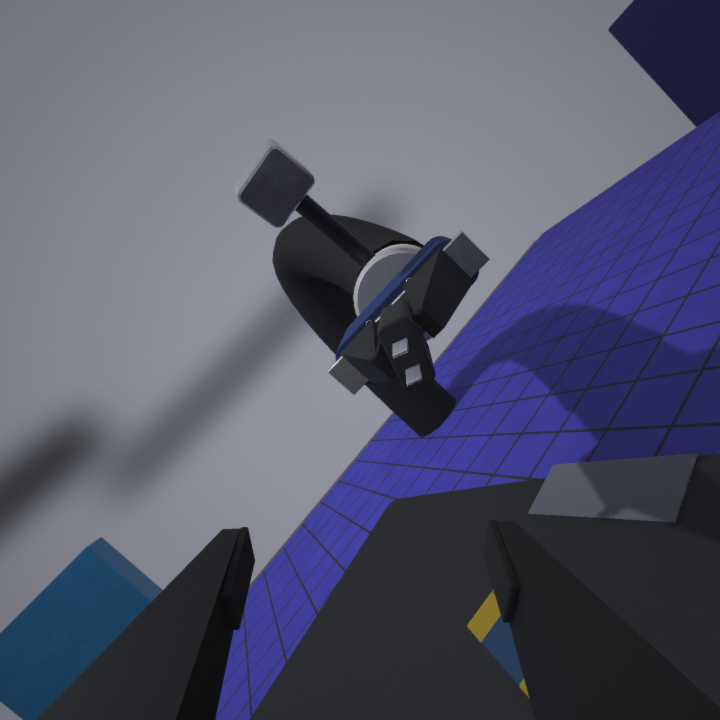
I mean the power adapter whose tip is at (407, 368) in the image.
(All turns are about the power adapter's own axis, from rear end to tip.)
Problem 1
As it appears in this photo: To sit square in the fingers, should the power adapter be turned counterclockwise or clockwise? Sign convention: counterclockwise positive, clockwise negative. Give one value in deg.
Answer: +21
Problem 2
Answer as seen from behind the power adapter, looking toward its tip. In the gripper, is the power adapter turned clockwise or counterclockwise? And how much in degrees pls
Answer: Counterclockwise, 21 deg
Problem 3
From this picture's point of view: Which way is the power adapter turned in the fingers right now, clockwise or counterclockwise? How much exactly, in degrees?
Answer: Clockwise, 21 deg
